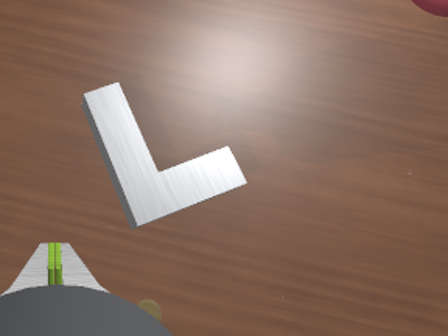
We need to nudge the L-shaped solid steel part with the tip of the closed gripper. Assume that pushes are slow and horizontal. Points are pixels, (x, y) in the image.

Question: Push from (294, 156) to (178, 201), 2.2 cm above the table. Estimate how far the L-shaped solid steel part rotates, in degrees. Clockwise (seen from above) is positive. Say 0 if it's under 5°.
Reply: 28
